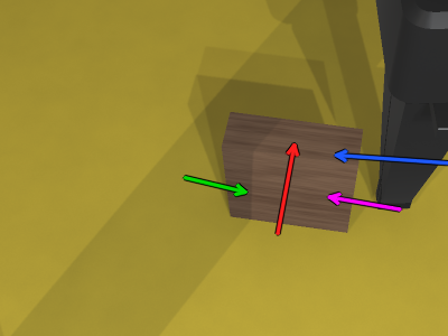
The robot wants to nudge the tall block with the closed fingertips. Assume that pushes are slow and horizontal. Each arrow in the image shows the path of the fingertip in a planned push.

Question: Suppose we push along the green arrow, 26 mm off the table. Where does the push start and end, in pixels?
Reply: From (185, 177) to (245, 192)

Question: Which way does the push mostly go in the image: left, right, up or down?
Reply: right

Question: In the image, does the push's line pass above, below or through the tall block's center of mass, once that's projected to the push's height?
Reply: Below it

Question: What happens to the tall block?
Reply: It slides, and turns counterclockwise by about 10° (seen from above).
